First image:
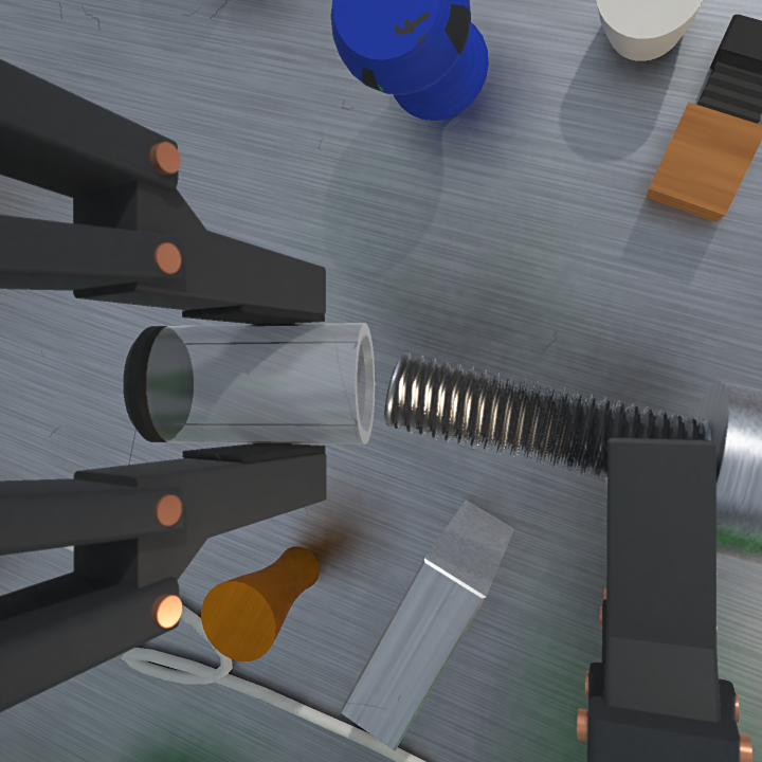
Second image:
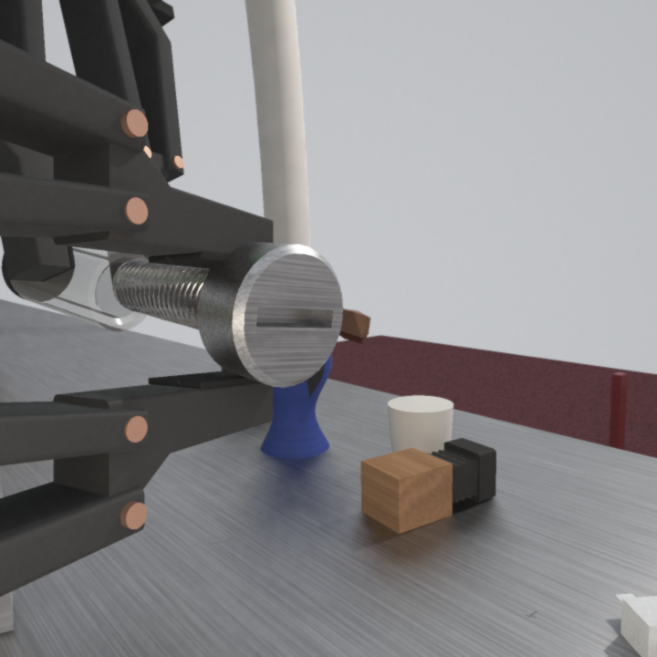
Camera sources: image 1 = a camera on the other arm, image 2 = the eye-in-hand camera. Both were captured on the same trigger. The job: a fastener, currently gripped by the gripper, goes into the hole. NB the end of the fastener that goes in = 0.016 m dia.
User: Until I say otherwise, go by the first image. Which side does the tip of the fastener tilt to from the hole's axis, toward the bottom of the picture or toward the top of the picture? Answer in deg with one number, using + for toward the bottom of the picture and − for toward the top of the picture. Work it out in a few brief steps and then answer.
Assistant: Tip at [395, 389]
50 mm back along its center line: [652, 451]
If it were straight, that would be at [655, 388]
The difference has a component of 61.7 px toward the bottom of the picture
At about 5.32 px/mm, that's 61.7 / 5.32 = 11.6 mm
Its back end leans asin(11.6 / 50) = 13° that way, so its tip points toward the top of the picture
Answer: -13
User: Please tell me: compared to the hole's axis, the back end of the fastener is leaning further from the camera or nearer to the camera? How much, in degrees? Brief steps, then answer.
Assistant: If it were straight, the fastener would be seen about 83° from end-on
It's seen about 79° from end-on
Its back end leans 83 - 79 = 4° nearer to the camera, so its tip points further from the camera
Answer: 4 degrees nearer
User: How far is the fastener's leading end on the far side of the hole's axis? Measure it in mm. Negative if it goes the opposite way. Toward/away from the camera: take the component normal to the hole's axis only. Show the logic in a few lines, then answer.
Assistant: The first image: tip at [395, 389], hole at [365, 383]
The second image: tip at [137, 284], hole at [124, 291]
Let g be the gap along the axis, d the offset away from the first image's camera, and s the offset downward in the first image
s ≈ 1.2 mm
In the first image it looks 5.9 mm out along the axis: 0.99 g + 0.16 d = 5.9
In the second image it looks -2.9 mm across the axis (down is positive): 0.98 d + 0.19 s = -2.9
Solving: g = 6.5 mm, d = -3.2 mm
Answer: -3.2
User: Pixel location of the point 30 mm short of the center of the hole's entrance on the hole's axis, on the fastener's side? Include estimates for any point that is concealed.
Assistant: [513, 382]
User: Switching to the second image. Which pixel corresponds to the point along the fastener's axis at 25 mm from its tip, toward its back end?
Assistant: [180, 293]
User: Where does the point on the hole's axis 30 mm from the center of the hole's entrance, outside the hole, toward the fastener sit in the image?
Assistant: [194, 312]
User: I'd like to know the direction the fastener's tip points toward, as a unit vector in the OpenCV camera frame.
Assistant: [-0.69, -0.15, 0.71]
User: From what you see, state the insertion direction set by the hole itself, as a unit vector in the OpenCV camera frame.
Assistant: [-0.82, -0.23, 0.52]
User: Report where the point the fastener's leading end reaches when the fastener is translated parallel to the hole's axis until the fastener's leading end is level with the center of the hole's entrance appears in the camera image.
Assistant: [122, 280]
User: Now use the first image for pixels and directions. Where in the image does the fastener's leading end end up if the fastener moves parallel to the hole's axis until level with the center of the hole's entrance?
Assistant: [363, 389]
